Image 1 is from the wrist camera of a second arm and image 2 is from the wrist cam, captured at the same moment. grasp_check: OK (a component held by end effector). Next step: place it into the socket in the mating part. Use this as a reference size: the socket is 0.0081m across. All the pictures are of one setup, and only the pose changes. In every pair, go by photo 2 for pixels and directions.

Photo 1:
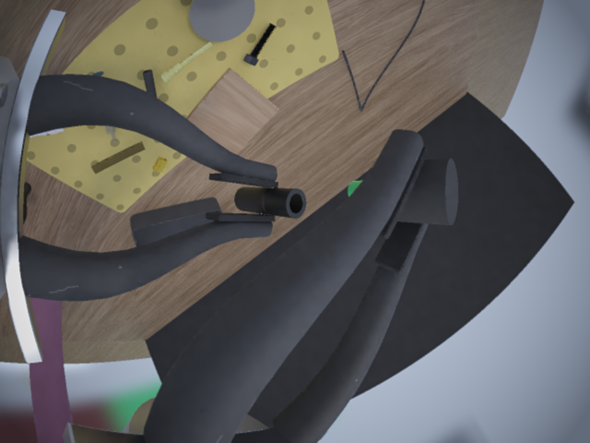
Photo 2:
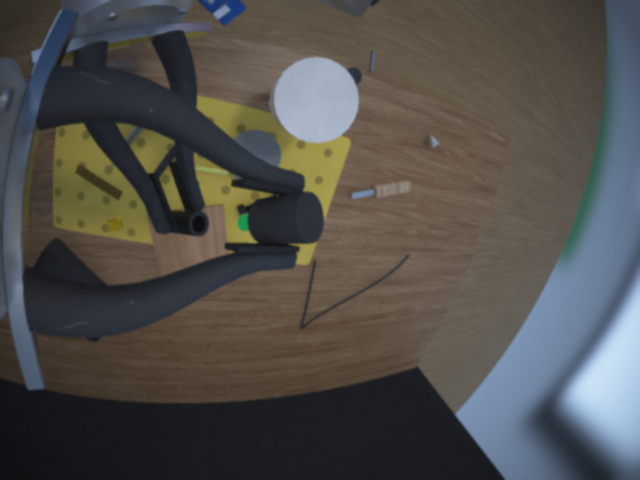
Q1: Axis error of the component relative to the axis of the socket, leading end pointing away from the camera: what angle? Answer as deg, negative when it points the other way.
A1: 0
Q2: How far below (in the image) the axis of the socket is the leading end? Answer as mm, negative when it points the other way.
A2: -2
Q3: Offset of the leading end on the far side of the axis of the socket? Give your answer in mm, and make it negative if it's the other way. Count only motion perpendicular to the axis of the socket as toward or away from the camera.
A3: 6
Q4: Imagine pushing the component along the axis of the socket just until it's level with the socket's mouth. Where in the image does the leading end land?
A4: (209,220)

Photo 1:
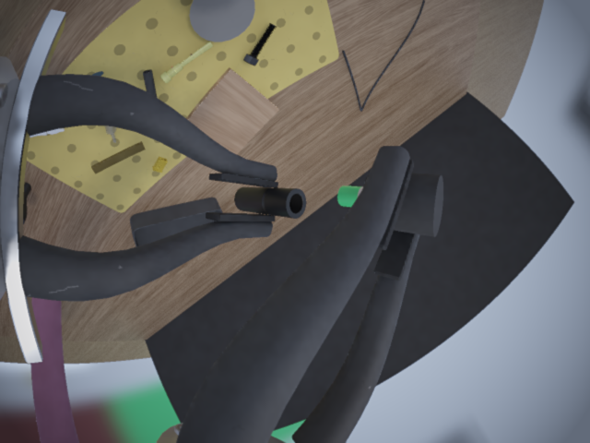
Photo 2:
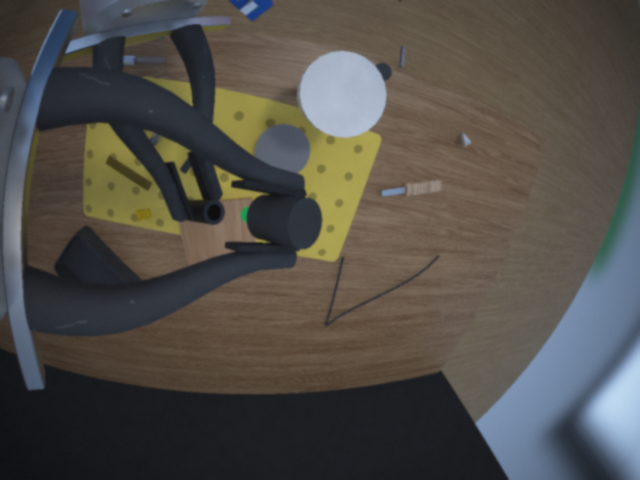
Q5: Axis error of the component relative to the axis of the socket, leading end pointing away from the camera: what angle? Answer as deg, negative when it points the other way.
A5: 0
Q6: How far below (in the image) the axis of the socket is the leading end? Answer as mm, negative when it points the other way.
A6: 0
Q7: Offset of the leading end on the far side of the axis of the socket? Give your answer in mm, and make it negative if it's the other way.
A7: 5
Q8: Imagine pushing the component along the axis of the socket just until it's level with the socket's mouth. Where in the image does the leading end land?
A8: (223,212)
